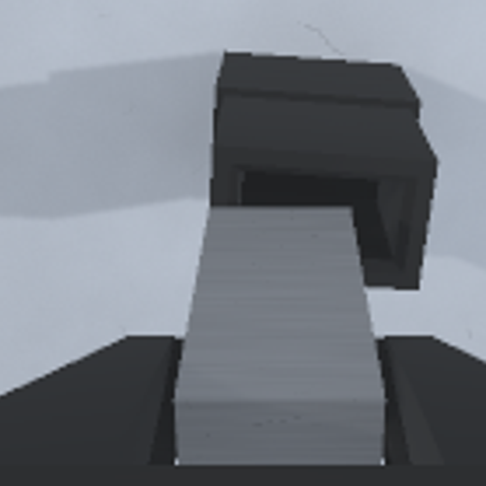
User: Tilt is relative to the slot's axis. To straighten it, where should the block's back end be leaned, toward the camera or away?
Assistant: It should be leaned toward the camera.
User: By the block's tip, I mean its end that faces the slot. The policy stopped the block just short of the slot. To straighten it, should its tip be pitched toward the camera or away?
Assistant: Its tip should be pitched away from the camera.
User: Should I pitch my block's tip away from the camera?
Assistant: Yes.
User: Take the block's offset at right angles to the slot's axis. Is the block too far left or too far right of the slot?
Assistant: left
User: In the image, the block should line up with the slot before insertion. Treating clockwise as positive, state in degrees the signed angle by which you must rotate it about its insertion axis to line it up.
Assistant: +4.4°
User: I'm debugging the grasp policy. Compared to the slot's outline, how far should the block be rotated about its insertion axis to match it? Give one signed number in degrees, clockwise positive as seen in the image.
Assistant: 4.4°
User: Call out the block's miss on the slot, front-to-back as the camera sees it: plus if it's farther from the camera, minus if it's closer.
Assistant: +1.7 mm
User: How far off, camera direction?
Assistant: 1.7 mm too far from the camera.
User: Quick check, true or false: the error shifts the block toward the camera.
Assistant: False
